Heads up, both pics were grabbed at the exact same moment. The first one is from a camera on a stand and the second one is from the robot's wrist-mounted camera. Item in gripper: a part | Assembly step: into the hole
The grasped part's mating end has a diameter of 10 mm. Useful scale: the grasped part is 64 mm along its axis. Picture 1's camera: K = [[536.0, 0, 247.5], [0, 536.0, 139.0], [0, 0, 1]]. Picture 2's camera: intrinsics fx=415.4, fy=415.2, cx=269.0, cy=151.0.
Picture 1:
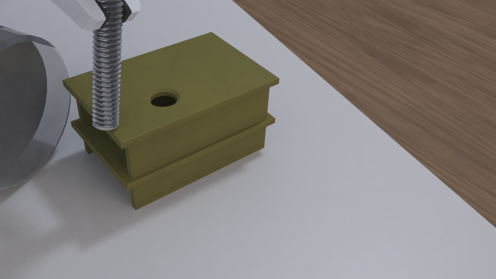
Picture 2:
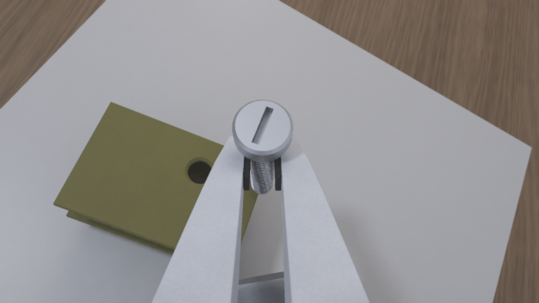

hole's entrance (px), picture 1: (163, 97)
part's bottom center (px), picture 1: (105, 124)
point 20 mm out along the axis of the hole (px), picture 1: (160, 54)
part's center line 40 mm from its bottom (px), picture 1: (107, 21)
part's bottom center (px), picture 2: (262, 184)
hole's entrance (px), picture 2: (200, 171)
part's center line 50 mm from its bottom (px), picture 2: (262, 142)
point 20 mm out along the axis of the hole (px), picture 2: (203, 155)
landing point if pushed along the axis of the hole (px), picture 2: (261, 184)
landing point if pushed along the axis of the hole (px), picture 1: (105, 126)
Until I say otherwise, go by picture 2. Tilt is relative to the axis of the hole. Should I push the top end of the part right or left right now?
Right
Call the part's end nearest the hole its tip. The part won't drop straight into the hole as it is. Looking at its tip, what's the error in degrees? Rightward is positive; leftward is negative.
+10°
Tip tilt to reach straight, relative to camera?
4° toward the camera.
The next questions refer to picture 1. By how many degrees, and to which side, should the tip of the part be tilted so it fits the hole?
8° to the right
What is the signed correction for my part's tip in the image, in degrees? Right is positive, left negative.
8°
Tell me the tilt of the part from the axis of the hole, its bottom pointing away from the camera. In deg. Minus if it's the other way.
-8
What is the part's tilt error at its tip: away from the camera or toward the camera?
The tip is off by 8° toward the camera.
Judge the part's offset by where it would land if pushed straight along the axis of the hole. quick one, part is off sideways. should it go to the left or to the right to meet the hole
to the right
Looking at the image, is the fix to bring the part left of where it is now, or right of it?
The fix is to bring it right.
